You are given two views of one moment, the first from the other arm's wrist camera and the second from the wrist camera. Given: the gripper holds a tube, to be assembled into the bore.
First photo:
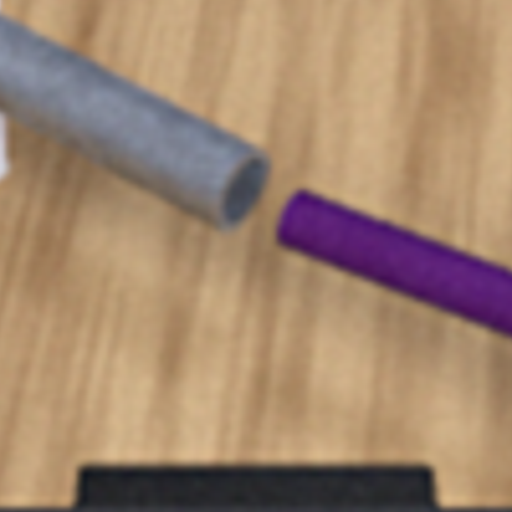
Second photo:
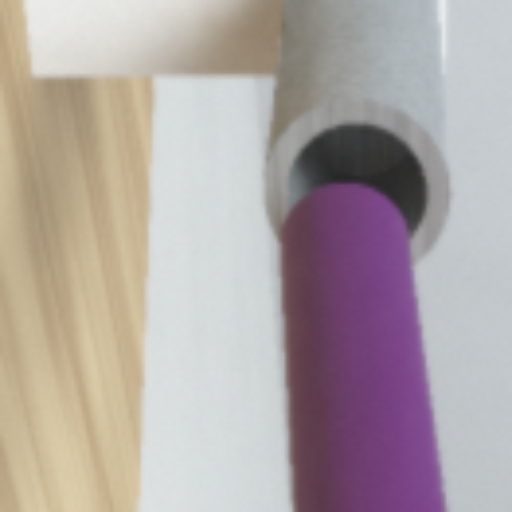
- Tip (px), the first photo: x=292, y=217
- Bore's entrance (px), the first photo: x=243, y=191
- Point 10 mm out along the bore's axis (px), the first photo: x=294, y=218
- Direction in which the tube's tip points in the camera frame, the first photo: [-0.85, -0.39, 0.35]
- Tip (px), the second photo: x=344, y=245
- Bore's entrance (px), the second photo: x=357, y=194
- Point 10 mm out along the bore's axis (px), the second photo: x=355, y=239
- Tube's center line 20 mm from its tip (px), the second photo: x=356, y=373
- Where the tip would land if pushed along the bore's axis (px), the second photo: x=345, y=203
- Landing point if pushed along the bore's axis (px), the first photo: x=245, y=193

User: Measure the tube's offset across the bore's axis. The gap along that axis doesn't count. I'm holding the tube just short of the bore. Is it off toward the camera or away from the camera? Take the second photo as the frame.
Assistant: It's off away from the camera.

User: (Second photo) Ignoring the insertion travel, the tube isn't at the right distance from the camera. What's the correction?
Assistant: Bring it closer to the camera.

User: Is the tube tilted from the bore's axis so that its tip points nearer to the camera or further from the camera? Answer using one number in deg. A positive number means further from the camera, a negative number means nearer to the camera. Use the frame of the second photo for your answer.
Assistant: -4.9

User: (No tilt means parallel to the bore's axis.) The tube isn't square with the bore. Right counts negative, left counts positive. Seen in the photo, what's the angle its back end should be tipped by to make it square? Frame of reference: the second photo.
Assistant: 3.4°

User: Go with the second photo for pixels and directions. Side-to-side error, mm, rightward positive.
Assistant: -0.8 mm

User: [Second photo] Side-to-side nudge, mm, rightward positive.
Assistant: 0.8 mm
